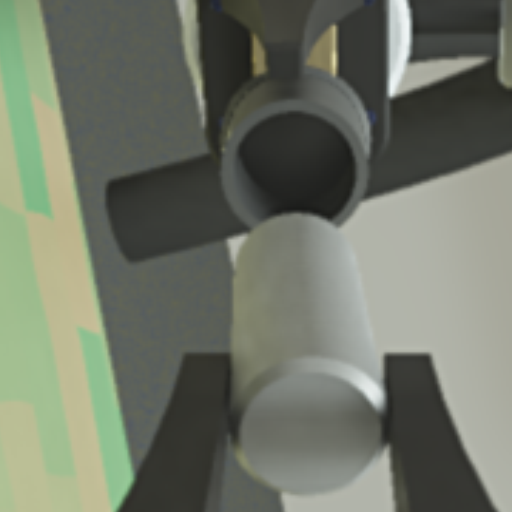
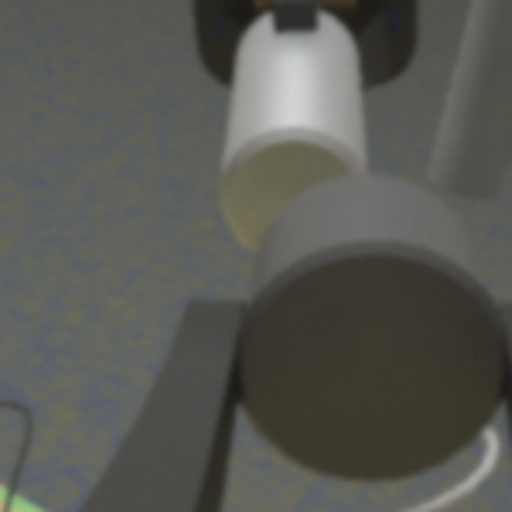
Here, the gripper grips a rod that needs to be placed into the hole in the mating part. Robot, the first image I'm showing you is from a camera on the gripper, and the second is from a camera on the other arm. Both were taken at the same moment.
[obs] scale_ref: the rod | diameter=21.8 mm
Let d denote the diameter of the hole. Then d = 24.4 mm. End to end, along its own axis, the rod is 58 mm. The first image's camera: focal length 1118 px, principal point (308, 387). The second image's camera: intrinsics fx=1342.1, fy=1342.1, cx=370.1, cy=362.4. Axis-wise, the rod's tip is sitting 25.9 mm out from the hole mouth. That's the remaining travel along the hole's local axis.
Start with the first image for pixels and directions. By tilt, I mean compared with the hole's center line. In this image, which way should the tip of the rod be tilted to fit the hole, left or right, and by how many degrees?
Right, 3 degrees
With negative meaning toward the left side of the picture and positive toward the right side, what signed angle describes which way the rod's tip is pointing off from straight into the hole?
-3°
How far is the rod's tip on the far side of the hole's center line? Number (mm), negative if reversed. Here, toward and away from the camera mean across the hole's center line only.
+9.3
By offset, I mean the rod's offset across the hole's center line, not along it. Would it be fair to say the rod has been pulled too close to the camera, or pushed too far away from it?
pushed
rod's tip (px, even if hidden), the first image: (295, 268)
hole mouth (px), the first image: (294, 173)
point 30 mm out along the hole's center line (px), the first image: (292, 227)
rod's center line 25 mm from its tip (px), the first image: (300, 329)
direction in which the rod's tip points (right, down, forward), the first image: [-0.05, -0.48, 0.88]
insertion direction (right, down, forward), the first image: [0.00, -0.48, 0.88]
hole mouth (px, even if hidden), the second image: (365, 279)
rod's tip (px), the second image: (294, 201)
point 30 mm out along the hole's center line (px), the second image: (358, 190)
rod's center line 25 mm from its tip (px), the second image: (296, 133)
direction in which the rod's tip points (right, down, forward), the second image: [0.04, 0.53, -0.84]
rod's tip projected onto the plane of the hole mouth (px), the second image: (292, 279)
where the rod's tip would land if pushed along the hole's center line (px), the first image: (296, 218)
